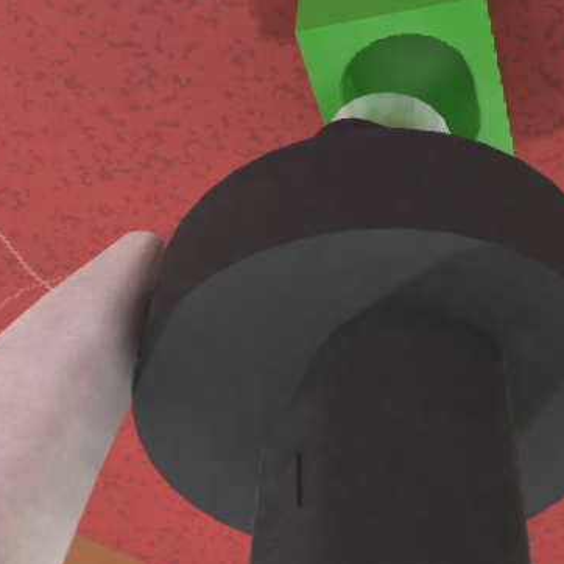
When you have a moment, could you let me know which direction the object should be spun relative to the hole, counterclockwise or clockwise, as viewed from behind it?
Counterclockwise
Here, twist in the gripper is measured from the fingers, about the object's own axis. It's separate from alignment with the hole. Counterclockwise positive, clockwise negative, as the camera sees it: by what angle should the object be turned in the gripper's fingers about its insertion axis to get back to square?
23°
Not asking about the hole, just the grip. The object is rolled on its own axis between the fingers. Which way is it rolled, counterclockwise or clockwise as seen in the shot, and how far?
Clockwise, 23°
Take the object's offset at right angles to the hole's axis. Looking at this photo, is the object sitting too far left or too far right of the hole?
It's sitting too far left.
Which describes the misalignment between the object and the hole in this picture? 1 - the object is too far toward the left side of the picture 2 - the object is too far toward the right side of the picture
1
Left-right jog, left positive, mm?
-5.2 mm
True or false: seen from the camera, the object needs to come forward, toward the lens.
True
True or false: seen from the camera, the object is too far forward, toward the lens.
False
